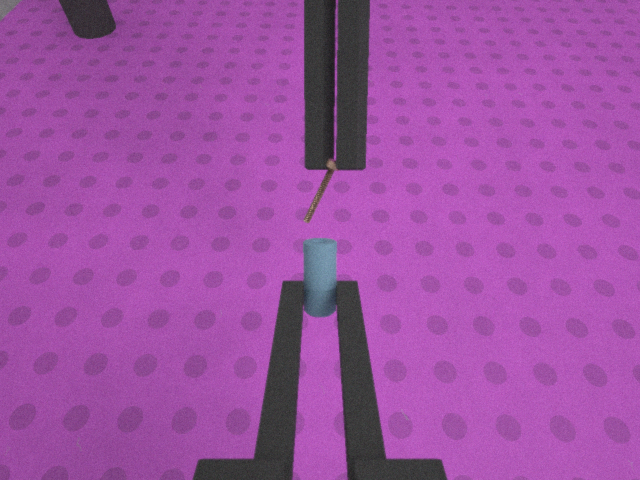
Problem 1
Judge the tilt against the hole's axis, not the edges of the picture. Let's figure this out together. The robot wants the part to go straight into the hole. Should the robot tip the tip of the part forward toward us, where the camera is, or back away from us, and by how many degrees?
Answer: Forward toward us, 13 degrees.
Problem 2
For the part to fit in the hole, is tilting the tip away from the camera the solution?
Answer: No
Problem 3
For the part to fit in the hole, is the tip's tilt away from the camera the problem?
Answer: Yes
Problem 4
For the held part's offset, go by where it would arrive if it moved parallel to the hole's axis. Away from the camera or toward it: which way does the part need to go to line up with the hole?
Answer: toward
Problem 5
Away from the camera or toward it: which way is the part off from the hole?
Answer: away
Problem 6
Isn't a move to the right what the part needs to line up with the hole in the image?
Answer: Yes
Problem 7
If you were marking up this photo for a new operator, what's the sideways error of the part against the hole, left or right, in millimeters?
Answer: Left, 5.4 mm
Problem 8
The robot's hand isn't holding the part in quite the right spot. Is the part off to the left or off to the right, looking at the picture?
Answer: It's off to the left.
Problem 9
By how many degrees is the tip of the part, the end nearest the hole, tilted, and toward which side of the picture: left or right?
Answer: 25° to the left
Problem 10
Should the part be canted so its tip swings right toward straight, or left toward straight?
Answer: Right
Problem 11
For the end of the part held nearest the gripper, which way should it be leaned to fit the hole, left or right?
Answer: left
